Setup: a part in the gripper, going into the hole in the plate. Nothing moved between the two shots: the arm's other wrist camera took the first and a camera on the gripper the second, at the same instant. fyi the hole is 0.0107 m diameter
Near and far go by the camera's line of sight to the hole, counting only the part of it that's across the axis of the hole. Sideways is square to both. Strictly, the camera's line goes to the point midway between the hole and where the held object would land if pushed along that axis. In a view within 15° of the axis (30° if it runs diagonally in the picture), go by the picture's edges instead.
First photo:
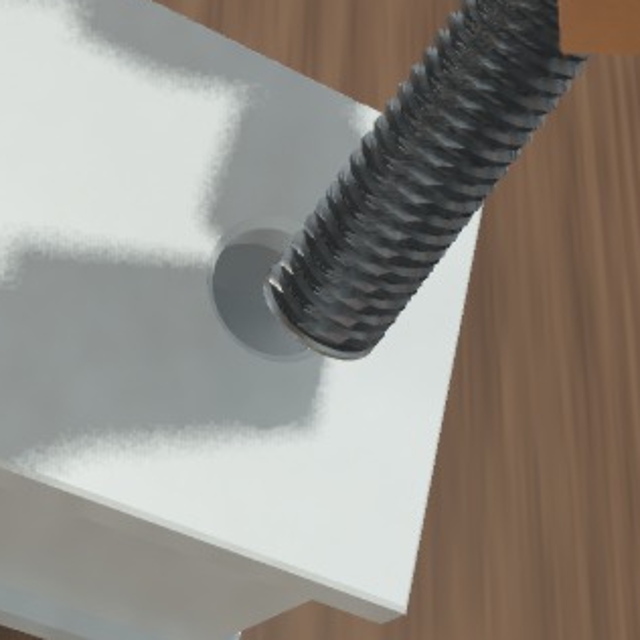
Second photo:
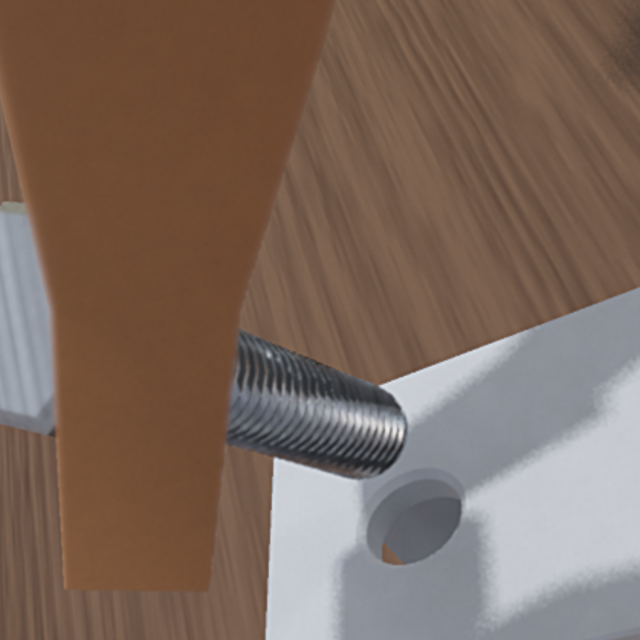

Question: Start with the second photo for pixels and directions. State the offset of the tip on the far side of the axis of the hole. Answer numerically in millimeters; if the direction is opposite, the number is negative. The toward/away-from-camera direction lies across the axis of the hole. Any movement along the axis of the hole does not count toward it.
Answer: 5
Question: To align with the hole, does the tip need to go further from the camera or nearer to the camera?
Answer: nearer
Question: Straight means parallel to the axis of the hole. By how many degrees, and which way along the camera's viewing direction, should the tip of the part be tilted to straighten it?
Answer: 25° toward the camera
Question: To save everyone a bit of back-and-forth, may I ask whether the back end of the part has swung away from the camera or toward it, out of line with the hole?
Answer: Toward
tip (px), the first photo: [318, 314]
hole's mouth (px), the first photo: [278, 287]
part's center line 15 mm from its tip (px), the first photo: [427, 164]
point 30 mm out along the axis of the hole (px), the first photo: [475, 133]
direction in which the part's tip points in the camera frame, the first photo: [-0.56, 0.78, 0.29]
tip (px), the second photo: [364, 433]
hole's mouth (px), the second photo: [409, 517]
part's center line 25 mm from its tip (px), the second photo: [242, 391]
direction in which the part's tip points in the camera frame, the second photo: [0.62, 0.10, 0.78]
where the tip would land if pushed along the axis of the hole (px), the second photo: [402, 479]
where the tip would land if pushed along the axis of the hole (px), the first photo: [269, 350]
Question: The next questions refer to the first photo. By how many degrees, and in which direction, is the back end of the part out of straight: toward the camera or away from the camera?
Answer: 24°, away from the camera
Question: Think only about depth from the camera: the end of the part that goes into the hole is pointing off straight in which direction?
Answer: Toward the camera
